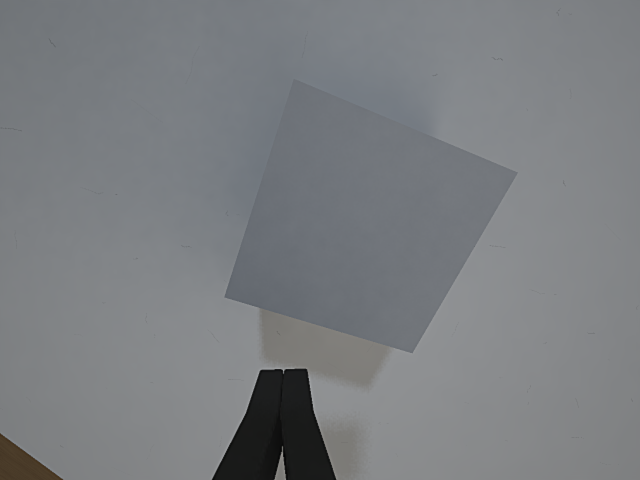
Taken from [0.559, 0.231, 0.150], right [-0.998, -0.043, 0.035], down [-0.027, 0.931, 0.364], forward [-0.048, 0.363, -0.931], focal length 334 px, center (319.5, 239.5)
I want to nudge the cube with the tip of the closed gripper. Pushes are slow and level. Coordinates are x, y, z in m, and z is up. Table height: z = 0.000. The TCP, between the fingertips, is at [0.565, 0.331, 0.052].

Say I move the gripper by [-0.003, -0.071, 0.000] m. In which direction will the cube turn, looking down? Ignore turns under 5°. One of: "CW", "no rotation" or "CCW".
CW

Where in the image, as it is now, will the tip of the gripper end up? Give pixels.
[296, 211]

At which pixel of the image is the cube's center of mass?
[349, 207]
